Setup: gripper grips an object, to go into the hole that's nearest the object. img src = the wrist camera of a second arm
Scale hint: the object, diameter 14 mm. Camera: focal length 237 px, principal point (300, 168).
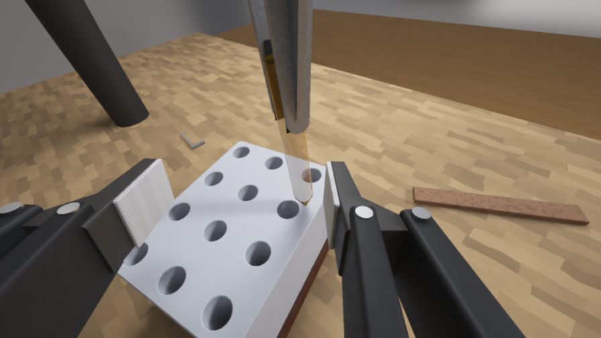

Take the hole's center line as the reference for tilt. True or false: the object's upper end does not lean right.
true
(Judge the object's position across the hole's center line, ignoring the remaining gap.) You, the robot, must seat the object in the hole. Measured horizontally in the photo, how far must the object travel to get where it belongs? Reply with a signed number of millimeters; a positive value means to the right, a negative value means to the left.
-13.7 mm
